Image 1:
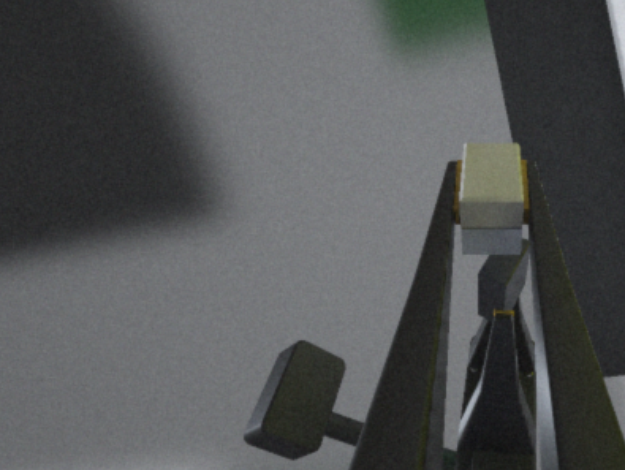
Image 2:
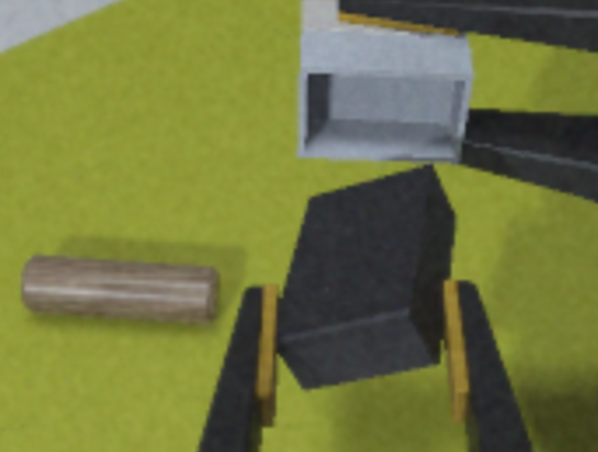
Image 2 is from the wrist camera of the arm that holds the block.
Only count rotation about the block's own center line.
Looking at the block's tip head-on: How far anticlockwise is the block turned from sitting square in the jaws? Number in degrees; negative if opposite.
-23
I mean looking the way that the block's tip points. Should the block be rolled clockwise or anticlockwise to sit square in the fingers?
clockwise
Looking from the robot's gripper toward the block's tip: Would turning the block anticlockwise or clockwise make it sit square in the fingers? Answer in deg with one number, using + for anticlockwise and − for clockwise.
-23
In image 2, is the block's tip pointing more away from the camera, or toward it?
away
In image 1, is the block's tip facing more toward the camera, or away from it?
toward
